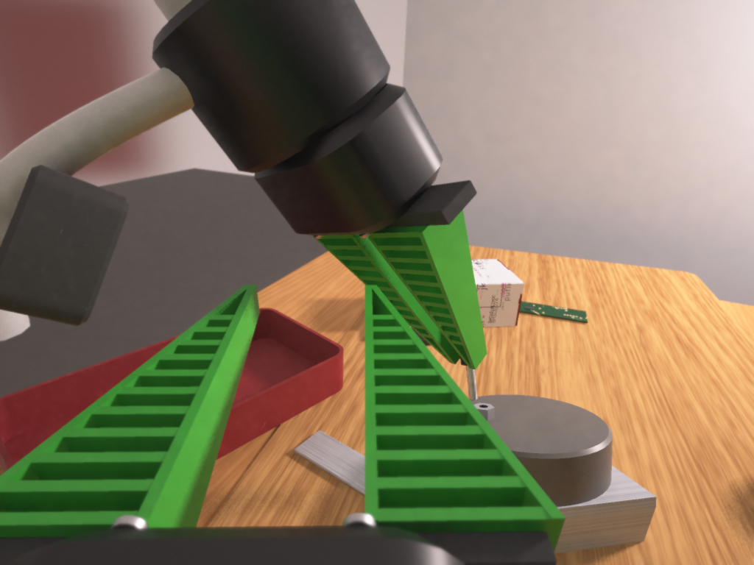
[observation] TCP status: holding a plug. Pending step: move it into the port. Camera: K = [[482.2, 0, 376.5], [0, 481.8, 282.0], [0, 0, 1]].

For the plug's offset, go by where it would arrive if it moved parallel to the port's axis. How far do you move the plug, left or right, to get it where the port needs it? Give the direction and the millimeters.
4.9 mm right
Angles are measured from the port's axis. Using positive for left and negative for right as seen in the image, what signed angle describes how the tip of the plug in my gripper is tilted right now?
-6.0°
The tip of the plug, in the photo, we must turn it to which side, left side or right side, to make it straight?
left
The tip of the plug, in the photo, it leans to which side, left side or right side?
right
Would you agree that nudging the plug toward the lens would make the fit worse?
Yes
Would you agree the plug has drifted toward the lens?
Yes
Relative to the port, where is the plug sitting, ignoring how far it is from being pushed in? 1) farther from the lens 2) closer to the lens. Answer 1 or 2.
2
